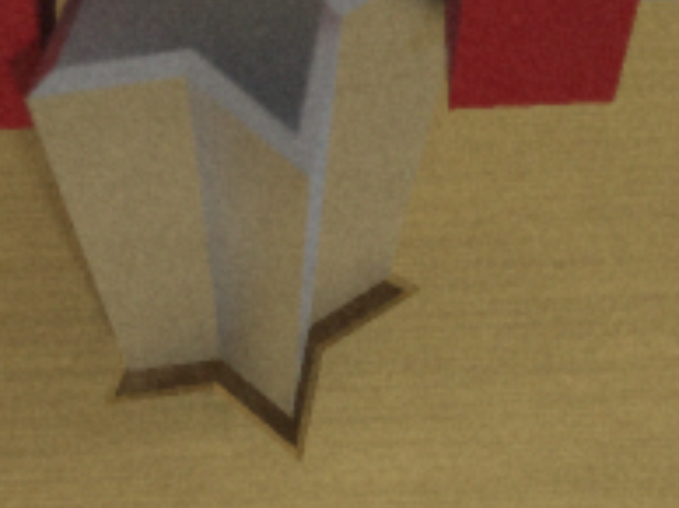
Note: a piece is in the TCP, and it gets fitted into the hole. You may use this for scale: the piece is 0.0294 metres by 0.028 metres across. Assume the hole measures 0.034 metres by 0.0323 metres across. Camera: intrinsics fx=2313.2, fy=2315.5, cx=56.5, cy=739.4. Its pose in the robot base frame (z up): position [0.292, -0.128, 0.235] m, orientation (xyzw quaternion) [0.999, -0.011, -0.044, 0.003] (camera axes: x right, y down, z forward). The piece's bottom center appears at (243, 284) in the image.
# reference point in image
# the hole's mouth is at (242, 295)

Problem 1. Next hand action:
It's lined up and straight, so slide it straight in.

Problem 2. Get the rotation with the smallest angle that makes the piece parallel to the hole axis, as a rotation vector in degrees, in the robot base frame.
[0, 0, 0]

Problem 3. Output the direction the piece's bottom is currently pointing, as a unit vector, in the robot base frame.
[0.00, 0.00, -1.00]

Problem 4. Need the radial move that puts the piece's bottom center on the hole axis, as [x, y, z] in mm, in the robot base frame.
[-0.2, -0.1, 0.0]
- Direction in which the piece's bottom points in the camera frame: [0.09, 0.00, 1.00]

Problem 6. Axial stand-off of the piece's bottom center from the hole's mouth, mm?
Can't tell exactly when looking along the axis: probably 0 to 22 mm. A side view would settle it.
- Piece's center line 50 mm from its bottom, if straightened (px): (239, 174)
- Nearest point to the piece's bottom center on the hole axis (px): (241, 285)
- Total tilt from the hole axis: 0 degrees
